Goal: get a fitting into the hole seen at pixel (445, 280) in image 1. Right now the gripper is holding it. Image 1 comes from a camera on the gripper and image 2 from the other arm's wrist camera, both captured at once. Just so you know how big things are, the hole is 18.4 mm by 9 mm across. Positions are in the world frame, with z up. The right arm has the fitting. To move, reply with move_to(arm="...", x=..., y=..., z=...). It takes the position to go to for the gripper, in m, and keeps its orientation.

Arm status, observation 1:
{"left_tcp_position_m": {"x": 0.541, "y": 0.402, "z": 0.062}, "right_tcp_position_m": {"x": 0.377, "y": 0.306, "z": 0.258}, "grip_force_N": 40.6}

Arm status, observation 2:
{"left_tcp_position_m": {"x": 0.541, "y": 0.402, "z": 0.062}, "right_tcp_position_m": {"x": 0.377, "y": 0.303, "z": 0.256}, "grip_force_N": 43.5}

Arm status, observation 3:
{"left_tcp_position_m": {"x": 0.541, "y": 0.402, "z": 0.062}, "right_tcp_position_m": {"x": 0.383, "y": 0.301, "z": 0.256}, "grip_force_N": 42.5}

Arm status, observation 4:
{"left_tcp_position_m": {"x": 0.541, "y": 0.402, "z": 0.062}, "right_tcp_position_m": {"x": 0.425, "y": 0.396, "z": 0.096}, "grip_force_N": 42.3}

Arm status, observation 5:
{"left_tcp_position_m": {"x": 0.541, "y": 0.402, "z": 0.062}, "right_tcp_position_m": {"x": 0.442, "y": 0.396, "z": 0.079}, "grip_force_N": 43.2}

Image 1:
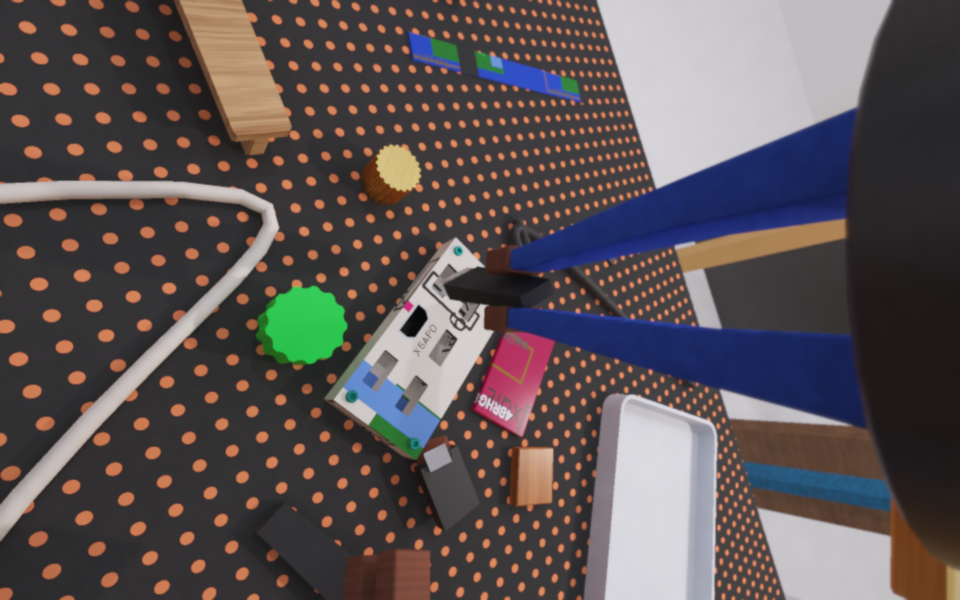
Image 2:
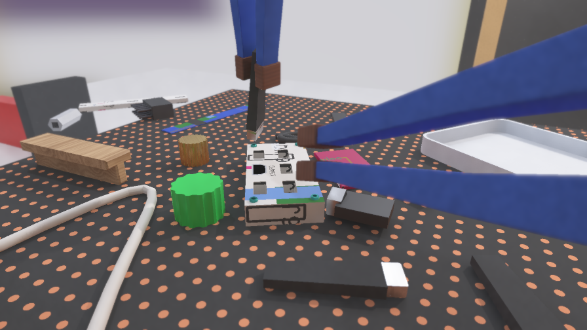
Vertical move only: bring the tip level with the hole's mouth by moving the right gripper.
move_to(arm="right", x=0.442, y=0.396, z=0.059)
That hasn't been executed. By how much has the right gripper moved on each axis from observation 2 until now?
{"x": 0.065, "y": 0.093, "z": -0.177}
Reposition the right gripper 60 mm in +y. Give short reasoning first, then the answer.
Now at {"x": 0.442, "y": 0.396, "z": 0.079}
Move by {"x": 0.000, "y": 0.060, "z": 0.000}
x: 0.442 + 0.000 = 0.442
y: 0.396 + 0.060 = 0.456
z: 0.079 + 0.000 = 0.079
Final answer: move_to(arm="right", x=0.442, y=0.456, z=0.079)
